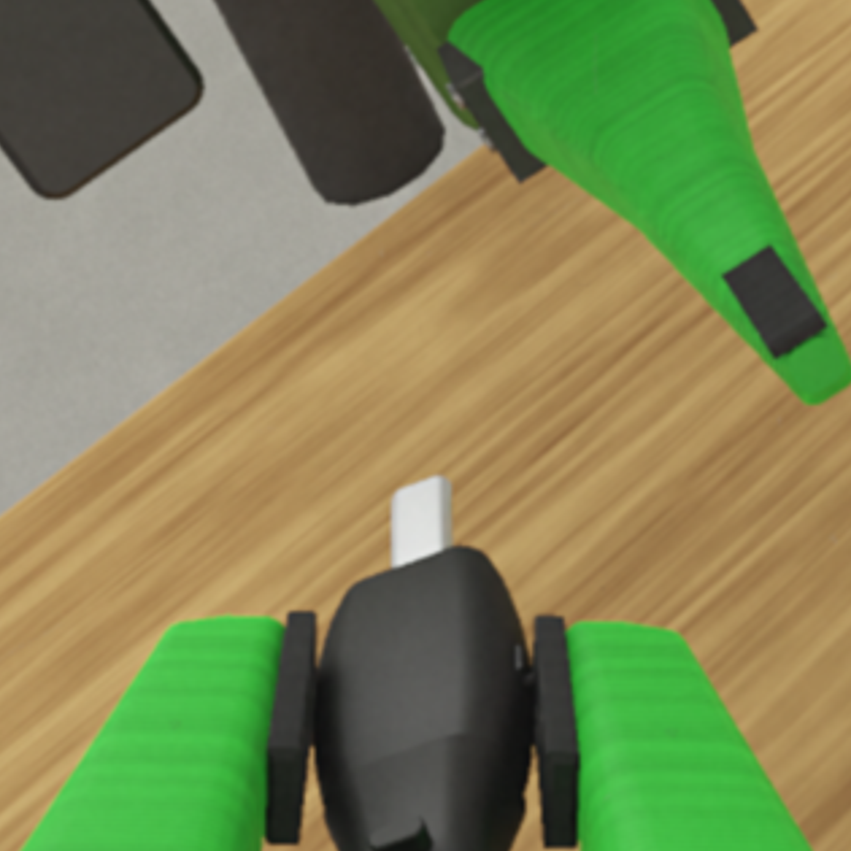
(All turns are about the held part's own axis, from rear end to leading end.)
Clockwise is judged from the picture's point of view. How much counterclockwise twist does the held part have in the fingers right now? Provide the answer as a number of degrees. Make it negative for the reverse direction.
23
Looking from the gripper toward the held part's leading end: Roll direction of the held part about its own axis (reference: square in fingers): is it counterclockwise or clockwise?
counterclockwise
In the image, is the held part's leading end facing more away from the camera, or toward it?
away
